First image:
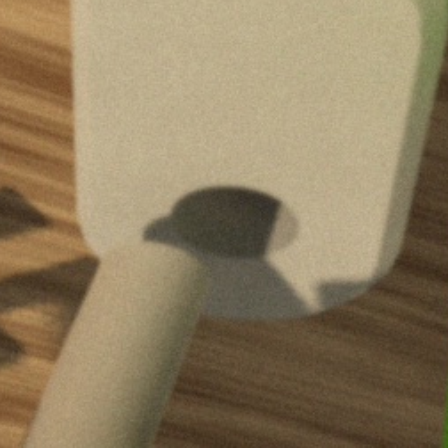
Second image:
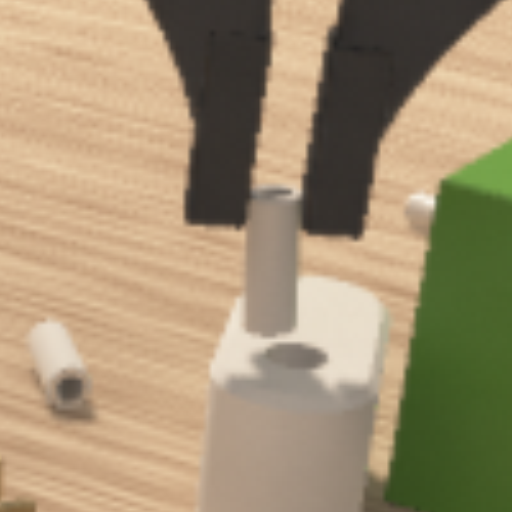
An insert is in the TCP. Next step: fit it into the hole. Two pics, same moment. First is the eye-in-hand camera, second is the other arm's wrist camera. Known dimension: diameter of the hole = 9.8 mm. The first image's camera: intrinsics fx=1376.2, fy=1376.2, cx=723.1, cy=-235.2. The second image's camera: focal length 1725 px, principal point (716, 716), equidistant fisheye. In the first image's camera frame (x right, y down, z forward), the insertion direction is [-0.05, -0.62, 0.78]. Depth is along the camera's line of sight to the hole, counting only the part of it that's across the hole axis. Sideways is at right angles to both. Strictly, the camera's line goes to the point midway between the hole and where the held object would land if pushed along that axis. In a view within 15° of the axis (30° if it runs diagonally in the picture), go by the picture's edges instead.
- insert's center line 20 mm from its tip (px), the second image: (274, 197)
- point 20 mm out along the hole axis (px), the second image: (315, 229)
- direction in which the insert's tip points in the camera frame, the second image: [-0.15, 0.81, 0.56]
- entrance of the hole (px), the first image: (234, 223)
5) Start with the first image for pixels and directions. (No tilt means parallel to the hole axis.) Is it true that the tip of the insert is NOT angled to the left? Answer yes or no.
yes
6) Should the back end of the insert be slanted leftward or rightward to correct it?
It should be slanted rightward.
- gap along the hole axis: 4.3 mm
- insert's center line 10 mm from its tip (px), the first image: (104, 401)
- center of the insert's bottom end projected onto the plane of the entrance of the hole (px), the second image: (265, 353)
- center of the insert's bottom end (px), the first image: (157, 272)
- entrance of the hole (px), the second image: (296, 355)
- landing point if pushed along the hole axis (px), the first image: (172, 221)
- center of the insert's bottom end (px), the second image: (269, 326)
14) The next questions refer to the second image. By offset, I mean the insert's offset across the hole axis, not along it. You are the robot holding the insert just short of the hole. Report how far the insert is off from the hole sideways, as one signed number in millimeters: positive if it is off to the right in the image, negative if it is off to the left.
-4.7 mm
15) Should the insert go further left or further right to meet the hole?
right
